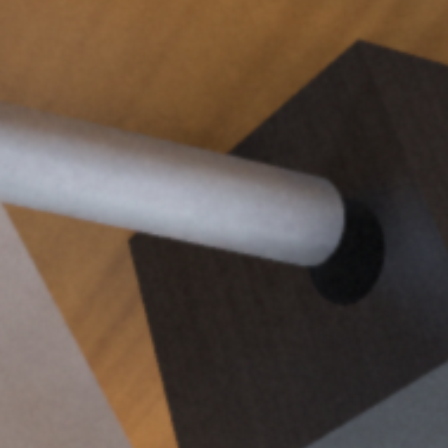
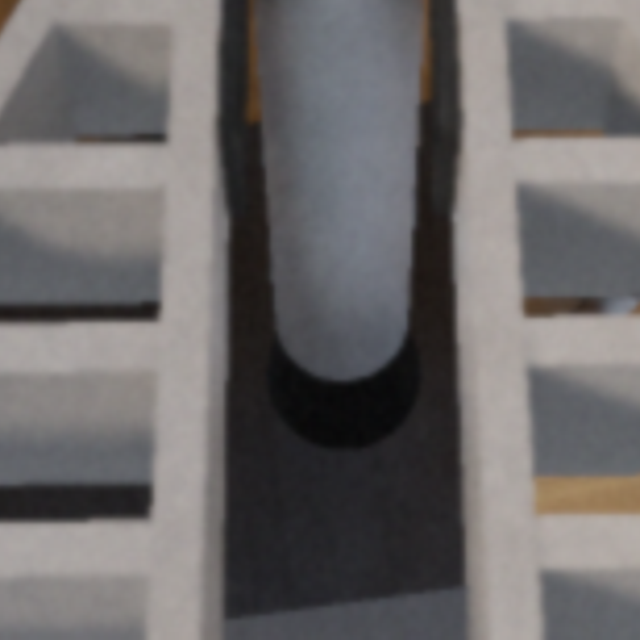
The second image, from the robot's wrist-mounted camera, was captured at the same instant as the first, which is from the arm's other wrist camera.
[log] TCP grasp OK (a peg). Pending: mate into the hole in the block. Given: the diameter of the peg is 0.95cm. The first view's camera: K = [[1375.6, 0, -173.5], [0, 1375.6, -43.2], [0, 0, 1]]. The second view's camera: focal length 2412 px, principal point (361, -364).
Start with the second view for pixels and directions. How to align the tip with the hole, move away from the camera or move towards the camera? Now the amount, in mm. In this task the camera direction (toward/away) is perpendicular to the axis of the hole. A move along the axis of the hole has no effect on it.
towards, 3 mm
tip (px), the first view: (310, 220)
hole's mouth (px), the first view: (344, 251)
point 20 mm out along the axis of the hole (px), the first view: (192, 218)
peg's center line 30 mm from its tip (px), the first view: (74, 167)
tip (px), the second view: (341, 314)
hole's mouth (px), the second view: (344, 372)
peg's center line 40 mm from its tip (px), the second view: (339, 63)
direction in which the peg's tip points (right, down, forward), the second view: [0.00, 0.59, 0.81]
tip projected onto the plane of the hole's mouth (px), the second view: (342, 332)
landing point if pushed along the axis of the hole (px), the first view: (337, 226)
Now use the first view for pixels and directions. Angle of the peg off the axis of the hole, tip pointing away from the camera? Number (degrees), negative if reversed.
0
